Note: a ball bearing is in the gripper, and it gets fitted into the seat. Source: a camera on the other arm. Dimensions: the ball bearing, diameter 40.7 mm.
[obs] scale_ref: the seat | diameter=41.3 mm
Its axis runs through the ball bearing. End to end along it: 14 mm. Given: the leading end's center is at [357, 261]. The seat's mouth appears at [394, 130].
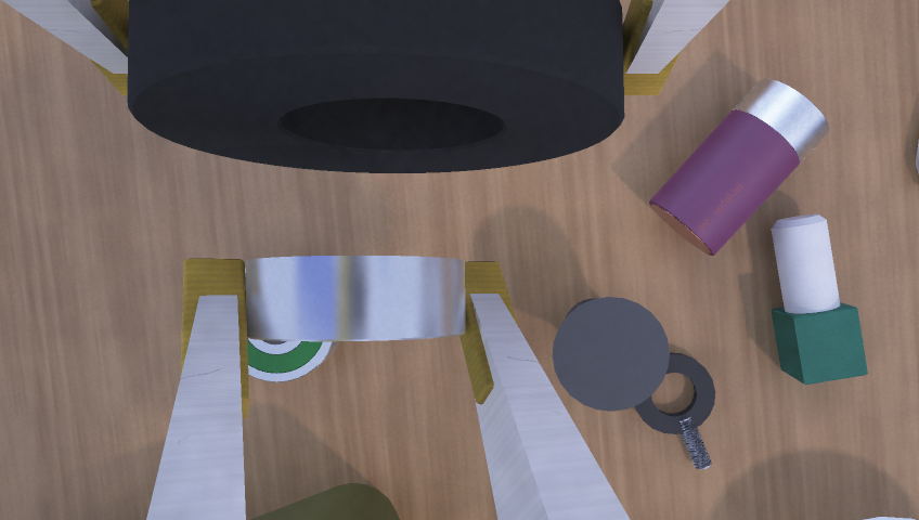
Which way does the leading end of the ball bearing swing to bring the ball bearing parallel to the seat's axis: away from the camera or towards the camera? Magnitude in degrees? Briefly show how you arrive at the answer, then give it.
If it were straight, the ball bearing would be seen about 87° from end-on
It's seen about 87° from end-on
Its back end leans 87 - 87 = 0°
Answer: 0°
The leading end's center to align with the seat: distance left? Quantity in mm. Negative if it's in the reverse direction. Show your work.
Leading end at [357, 261], seat at [394, 130]
Gap along the axis ≈ 24.7 mm
Pushed straight in, it lands at [357, 133]
Its miss has a component of 36.6 px left
Scale that way ≈ 5.31 px/mm
Offset = 36.6 / 5.31 = 6.9 mm
Answer: -6.9
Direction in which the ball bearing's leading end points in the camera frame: [-0.01, -1.00, 0.05]
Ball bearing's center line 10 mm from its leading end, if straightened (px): [357, 314]
